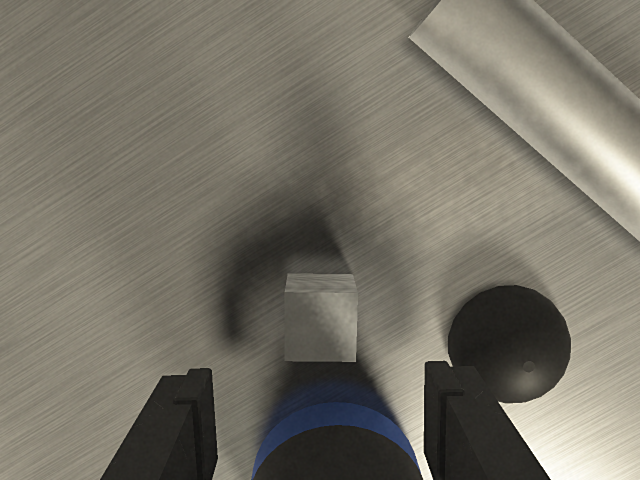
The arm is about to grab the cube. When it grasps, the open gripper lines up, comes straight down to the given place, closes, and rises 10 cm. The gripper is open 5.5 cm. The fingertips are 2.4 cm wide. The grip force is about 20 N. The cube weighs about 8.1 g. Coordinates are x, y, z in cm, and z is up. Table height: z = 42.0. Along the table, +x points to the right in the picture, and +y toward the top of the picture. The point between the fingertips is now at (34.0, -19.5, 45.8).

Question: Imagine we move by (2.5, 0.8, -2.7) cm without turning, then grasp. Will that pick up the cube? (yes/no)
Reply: no

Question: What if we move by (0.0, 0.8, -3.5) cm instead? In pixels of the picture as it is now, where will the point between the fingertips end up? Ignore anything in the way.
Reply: (318, 333)

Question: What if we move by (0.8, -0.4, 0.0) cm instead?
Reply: (350, 425)

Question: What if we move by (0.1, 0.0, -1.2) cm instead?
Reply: (324, 390)

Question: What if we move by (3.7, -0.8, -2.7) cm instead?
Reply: (436, 390)
